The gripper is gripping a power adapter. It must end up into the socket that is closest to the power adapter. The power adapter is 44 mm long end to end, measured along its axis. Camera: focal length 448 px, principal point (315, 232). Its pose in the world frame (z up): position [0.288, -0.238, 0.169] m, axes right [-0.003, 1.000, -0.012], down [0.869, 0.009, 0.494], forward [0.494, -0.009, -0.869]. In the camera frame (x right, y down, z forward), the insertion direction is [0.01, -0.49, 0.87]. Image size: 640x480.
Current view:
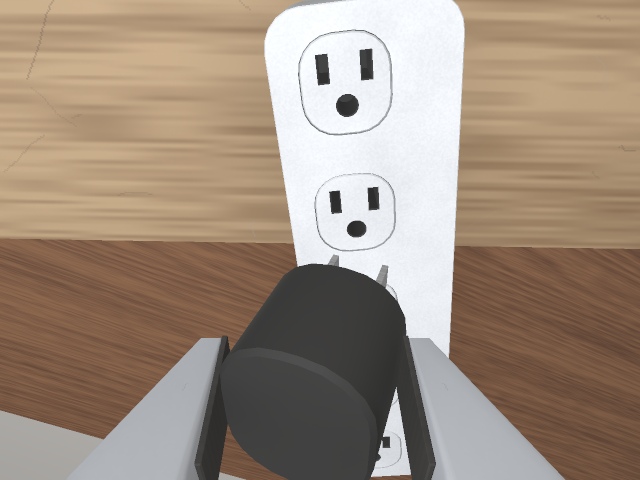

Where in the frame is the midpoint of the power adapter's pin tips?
(359, 284)

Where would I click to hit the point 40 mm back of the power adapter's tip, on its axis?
(301, 411)

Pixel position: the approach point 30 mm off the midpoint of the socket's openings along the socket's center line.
(362, 262)

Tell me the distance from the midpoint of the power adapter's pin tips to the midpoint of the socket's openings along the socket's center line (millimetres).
41 mm

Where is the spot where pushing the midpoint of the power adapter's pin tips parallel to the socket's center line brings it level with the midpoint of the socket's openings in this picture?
(350, 212)

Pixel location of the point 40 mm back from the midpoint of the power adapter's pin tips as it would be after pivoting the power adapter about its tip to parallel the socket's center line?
(375, 415)

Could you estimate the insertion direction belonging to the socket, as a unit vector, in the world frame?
[0.00, 0.00, -1.00]

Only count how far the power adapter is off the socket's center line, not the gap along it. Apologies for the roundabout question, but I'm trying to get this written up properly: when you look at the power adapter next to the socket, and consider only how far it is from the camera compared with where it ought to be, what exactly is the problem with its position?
It's too close to the camera

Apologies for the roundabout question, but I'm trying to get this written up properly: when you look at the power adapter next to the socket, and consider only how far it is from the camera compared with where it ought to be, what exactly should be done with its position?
Move it farther from the camera

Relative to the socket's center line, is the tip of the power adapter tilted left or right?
Right

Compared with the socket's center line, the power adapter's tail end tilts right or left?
Left

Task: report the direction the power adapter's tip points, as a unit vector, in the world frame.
[-0.05, 0.34, -0.94]

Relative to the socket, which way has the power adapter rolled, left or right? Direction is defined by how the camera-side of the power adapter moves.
Right

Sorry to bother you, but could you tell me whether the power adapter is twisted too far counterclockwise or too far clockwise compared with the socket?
Clockwise

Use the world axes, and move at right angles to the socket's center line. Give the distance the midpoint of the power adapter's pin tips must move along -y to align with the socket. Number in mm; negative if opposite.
-2

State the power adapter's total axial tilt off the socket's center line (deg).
20 deg
